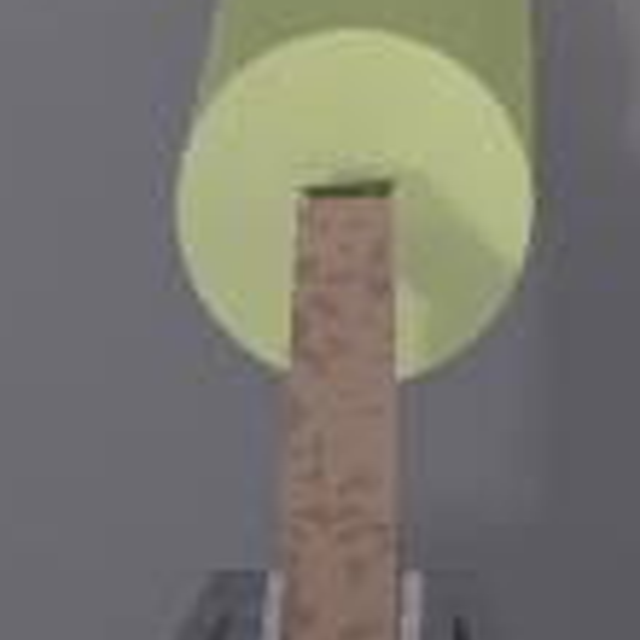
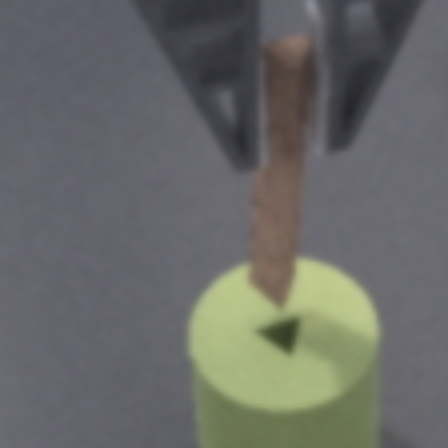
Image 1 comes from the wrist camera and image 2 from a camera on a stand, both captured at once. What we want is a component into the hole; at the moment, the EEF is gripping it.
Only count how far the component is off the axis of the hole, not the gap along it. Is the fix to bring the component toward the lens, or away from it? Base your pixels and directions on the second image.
Toward the lens, 3.7 mm.

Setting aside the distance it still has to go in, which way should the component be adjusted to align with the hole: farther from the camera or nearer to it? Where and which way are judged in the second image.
Nearer

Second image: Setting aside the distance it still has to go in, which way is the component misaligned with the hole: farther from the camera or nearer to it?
Farther

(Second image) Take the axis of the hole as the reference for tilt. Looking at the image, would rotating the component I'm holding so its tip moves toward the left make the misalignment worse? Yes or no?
Yes
